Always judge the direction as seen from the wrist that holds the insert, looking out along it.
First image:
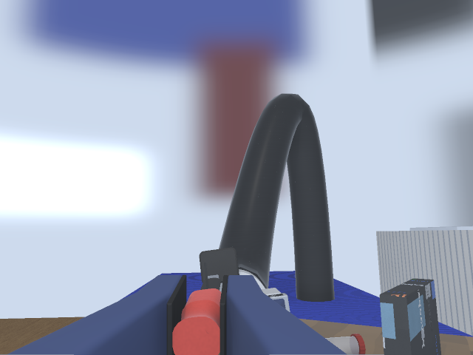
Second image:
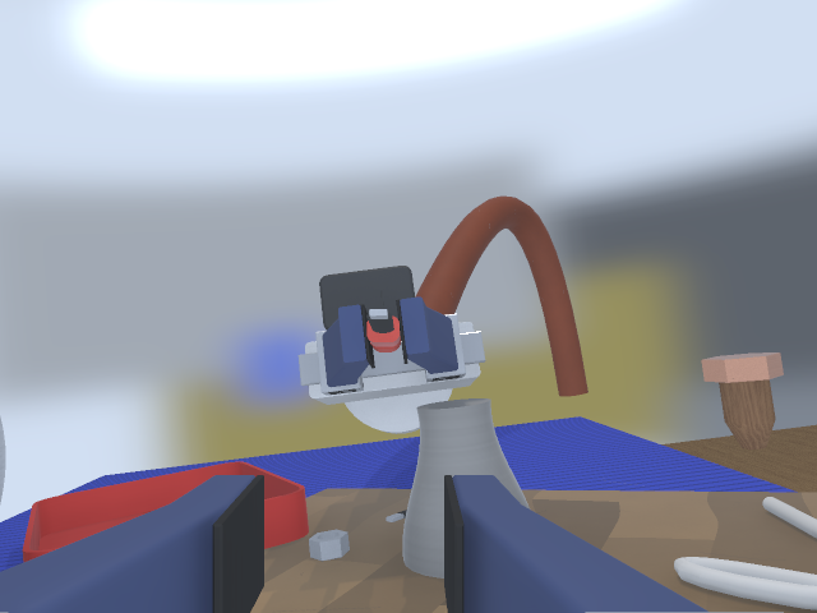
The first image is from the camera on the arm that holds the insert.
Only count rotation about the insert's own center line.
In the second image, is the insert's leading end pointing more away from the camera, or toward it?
Toward
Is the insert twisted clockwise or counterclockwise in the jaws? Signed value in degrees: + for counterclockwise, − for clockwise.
7
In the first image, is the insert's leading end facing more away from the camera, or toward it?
Away
